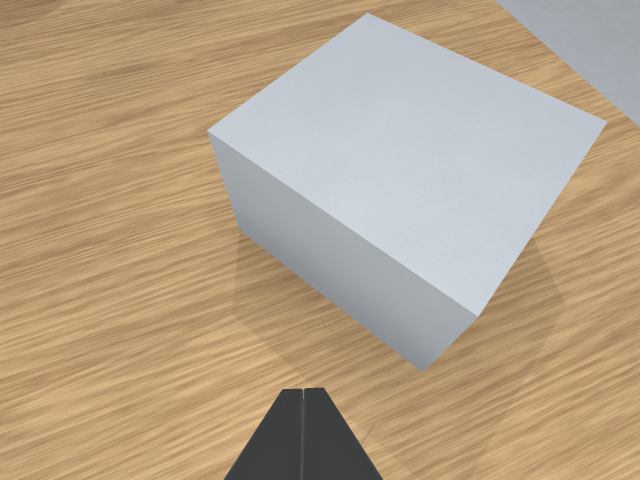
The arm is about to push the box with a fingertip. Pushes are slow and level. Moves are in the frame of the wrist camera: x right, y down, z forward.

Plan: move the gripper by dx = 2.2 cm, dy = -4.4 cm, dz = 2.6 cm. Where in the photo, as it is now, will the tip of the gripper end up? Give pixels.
(374, 228)

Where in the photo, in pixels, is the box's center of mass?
(393, 184)

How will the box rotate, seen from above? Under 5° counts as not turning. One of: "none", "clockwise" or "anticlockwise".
none

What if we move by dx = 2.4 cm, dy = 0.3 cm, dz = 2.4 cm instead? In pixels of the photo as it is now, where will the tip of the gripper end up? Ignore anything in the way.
(384, 379)

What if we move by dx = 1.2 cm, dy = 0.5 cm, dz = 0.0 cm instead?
(349, 416)

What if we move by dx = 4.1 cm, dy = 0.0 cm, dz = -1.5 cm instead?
(490, 424)

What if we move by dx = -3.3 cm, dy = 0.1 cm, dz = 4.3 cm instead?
(217, 354)
